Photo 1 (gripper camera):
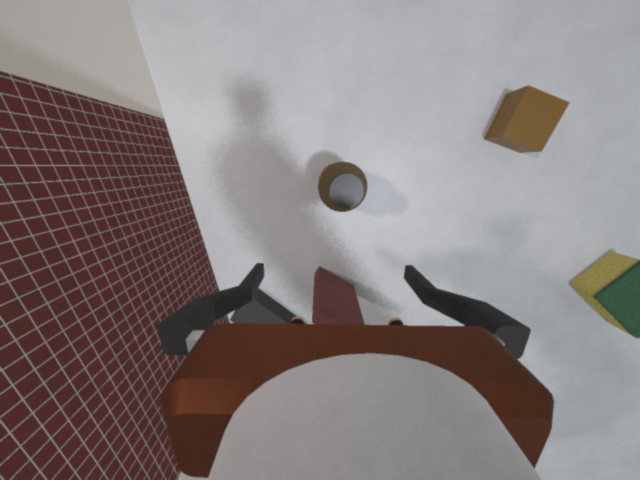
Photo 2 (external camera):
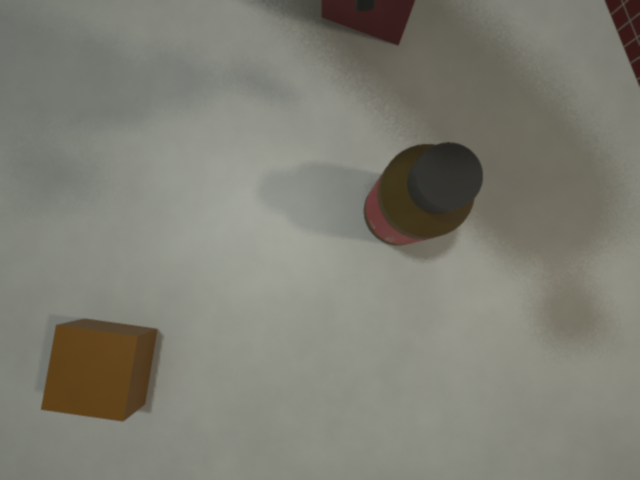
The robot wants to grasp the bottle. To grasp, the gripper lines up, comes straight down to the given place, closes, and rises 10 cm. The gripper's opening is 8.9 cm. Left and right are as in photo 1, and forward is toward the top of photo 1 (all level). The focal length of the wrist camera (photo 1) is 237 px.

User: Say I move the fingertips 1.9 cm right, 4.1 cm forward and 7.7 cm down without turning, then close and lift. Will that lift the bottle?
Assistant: Yes

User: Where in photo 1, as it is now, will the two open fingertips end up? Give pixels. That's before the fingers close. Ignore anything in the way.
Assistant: (302, 191) and (401, 193)
